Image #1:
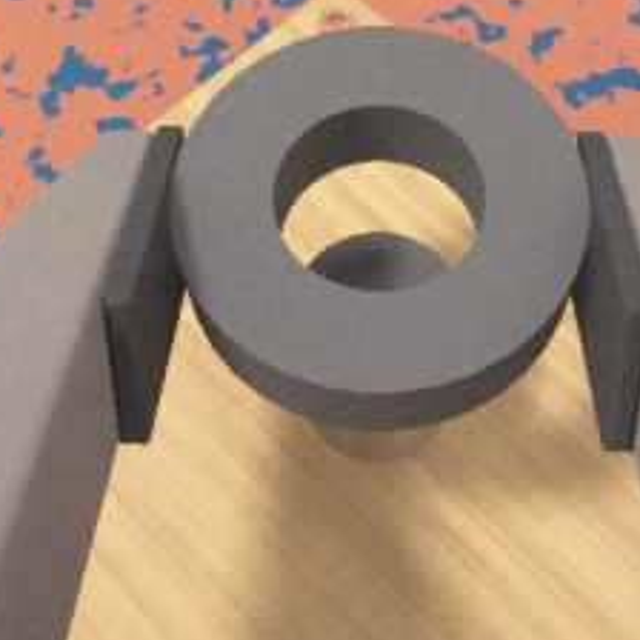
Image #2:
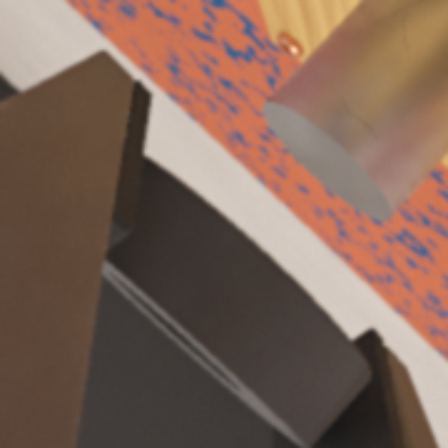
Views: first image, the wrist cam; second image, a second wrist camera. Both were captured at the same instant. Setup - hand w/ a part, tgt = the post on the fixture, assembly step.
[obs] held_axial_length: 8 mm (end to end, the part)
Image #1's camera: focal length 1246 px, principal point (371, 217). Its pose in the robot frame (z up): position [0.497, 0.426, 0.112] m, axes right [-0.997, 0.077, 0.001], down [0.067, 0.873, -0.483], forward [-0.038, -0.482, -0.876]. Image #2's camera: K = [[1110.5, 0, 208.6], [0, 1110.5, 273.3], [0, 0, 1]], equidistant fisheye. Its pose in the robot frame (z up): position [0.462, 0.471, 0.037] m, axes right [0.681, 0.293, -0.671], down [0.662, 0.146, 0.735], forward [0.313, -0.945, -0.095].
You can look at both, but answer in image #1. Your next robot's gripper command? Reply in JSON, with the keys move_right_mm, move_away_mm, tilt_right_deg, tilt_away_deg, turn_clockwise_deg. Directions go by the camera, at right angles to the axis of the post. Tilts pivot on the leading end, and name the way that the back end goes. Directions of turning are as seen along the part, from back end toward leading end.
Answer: {"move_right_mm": 0.0, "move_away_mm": 0.1, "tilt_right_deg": 0, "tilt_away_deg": 0, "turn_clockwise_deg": 0}

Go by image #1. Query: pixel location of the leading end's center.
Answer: (379, 246)

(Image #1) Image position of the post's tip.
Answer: (378, 308)

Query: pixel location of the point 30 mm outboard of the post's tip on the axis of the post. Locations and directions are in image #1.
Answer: (381, 117)

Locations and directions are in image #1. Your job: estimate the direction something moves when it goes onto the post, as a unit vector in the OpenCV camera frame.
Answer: [0.00, 0.48, 0.88]

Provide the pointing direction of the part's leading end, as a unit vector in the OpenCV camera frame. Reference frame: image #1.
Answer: [0.00, 0.48, 0.88]

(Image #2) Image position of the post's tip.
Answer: (326, 162)

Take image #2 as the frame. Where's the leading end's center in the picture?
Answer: (238, 260)

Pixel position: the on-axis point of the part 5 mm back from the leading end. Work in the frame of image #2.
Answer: (199, 302)

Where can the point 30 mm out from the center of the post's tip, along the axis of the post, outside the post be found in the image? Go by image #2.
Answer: (94, 416)

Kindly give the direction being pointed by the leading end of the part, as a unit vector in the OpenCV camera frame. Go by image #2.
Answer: [0.67, -0.74, 0.10]

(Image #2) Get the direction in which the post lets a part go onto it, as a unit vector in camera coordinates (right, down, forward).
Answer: [0.67, -0.74, 0.09]

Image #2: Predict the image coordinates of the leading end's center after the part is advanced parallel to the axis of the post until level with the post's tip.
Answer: (326, 162)

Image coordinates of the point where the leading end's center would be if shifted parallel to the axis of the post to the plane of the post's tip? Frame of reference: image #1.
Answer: (378, 308)
